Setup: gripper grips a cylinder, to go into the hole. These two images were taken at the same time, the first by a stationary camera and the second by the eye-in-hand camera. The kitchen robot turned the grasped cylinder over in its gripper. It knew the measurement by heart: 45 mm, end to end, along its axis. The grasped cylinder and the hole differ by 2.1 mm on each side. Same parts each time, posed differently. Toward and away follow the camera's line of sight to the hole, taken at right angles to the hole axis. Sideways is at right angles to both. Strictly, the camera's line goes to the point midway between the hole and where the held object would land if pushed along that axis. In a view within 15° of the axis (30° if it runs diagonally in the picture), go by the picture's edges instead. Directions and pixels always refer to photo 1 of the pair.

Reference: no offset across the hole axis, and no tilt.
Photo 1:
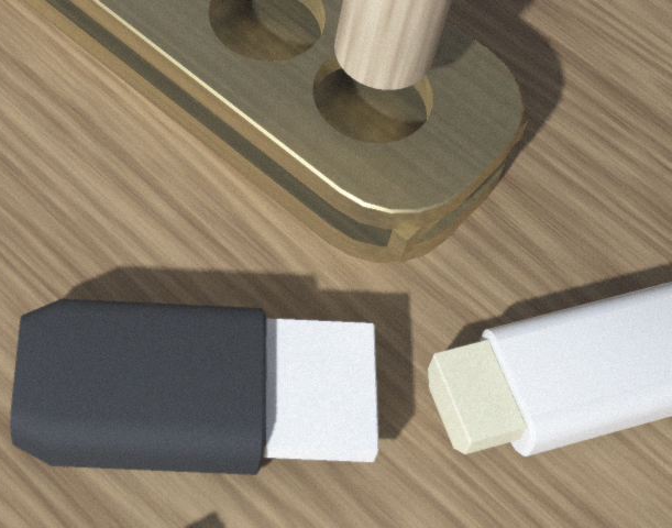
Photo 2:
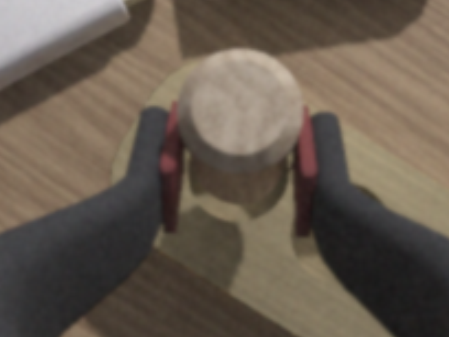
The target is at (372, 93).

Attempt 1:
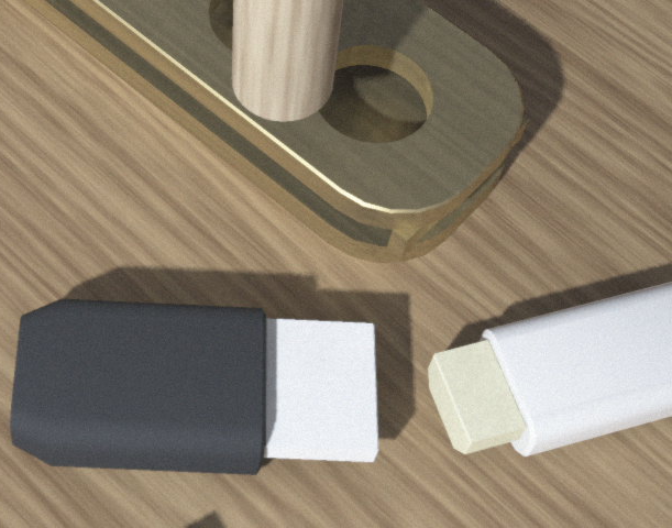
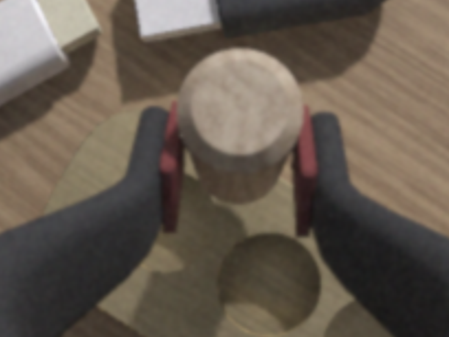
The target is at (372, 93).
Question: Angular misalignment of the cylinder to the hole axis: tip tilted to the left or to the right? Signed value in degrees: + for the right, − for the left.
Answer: 3
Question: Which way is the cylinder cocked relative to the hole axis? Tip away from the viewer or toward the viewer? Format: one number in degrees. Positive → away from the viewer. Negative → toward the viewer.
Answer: 0
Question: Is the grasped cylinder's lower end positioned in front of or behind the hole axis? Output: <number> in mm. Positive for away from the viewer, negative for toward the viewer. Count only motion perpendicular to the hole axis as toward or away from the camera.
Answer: -9.9
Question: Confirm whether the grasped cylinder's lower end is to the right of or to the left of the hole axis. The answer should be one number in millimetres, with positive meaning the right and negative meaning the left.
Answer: -14.5
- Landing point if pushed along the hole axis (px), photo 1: (276, 123)

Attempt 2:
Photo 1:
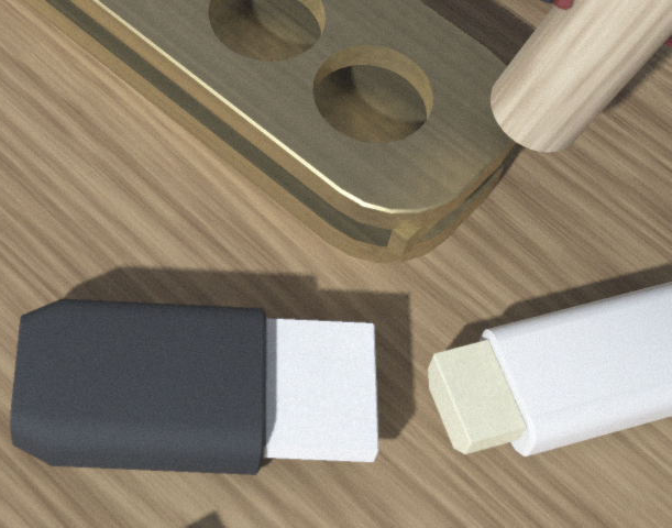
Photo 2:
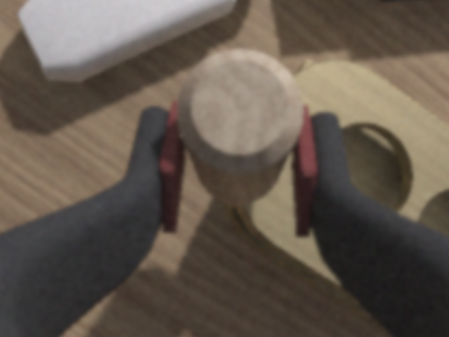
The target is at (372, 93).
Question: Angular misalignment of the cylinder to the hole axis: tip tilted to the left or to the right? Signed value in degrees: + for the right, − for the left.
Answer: -11
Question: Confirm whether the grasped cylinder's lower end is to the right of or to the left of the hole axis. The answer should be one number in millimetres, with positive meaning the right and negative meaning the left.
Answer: 25.6
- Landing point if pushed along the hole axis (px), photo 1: (526, 126)

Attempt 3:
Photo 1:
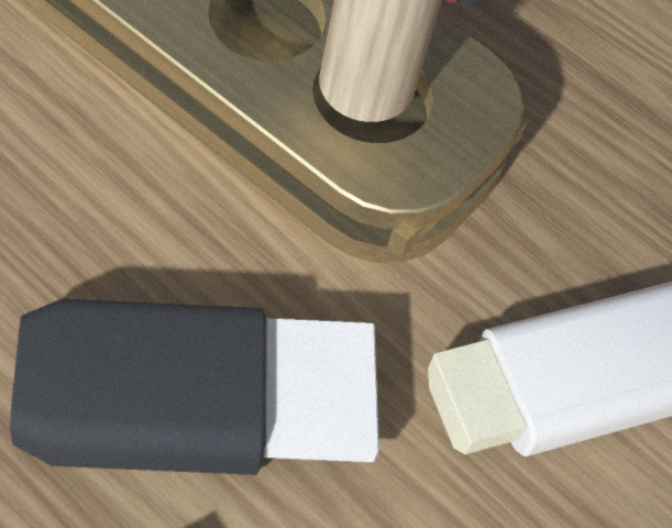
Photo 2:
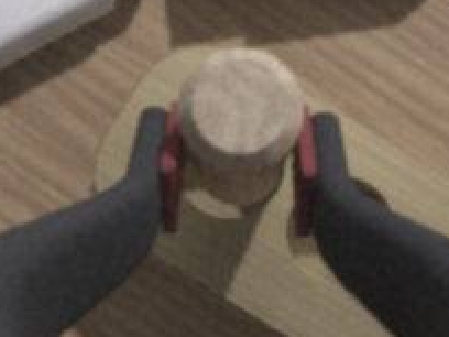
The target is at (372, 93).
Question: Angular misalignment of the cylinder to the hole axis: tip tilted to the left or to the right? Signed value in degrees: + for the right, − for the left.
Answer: 0
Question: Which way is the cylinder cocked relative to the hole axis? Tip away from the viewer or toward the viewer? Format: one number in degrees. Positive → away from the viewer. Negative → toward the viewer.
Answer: 0
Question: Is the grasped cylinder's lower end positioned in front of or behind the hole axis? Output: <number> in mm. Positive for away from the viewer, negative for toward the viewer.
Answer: 0.0
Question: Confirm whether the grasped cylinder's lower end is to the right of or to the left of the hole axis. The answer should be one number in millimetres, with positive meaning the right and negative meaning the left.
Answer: -1.4
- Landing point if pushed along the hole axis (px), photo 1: (364, 91)

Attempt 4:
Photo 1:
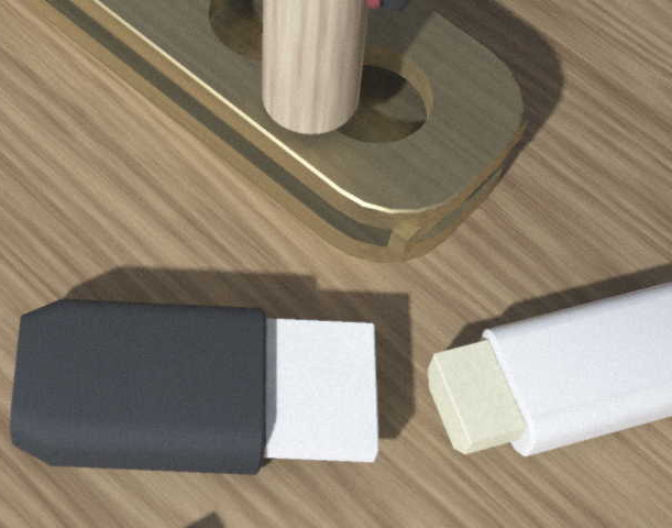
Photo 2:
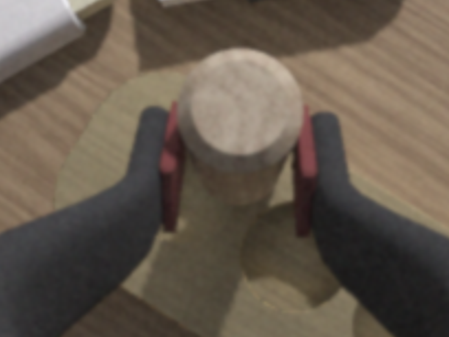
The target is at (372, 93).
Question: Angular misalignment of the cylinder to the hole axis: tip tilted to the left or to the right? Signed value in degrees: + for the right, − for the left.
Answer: 5
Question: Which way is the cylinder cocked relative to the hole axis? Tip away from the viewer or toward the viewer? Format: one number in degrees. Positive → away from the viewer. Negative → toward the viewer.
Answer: 0
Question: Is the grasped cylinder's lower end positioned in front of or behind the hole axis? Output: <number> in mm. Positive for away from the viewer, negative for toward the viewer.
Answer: -4.9
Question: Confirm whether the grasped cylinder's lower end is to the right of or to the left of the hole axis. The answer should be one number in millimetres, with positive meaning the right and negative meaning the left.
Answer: -9.8
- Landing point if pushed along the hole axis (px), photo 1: (309, 104)
